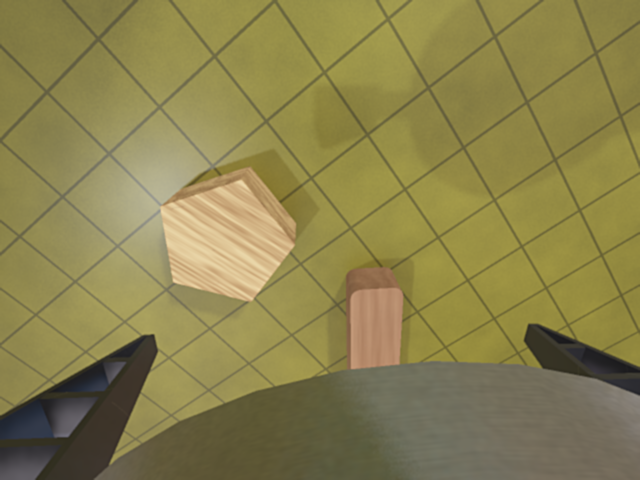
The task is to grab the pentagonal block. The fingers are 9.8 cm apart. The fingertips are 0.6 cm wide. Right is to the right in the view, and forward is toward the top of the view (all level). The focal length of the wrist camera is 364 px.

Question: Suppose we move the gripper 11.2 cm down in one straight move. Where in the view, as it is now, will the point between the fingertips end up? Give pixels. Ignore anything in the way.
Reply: (322, 205)

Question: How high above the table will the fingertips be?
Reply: -0.3 cm

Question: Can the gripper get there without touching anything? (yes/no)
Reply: no

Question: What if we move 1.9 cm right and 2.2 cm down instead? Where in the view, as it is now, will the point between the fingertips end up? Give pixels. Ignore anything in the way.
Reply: (397, 292)

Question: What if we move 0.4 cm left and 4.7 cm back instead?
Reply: (329, 458)

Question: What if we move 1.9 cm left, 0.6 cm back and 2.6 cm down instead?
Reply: (278, 304)

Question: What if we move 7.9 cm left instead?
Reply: (38, 346)

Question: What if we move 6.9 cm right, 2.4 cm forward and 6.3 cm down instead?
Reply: (499, 184)

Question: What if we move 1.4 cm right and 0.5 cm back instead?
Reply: (395, 351)

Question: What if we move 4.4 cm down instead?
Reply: (332, 262)

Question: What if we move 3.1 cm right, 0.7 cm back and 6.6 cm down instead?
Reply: (398, 253)
